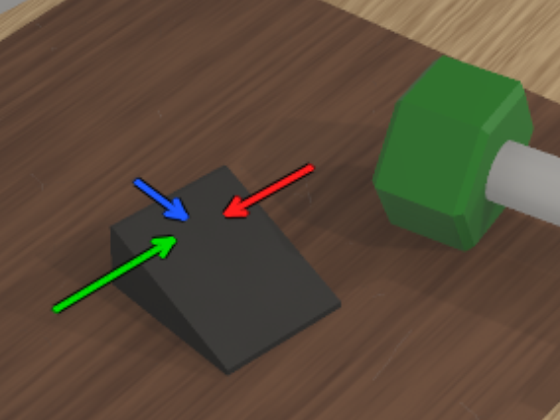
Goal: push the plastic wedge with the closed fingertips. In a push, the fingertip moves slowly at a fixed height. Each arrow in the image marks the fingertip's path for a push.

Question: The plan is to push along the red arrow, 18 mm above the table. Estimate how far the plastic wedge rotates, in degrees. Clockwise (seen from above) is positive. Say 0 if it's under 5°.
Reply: -12
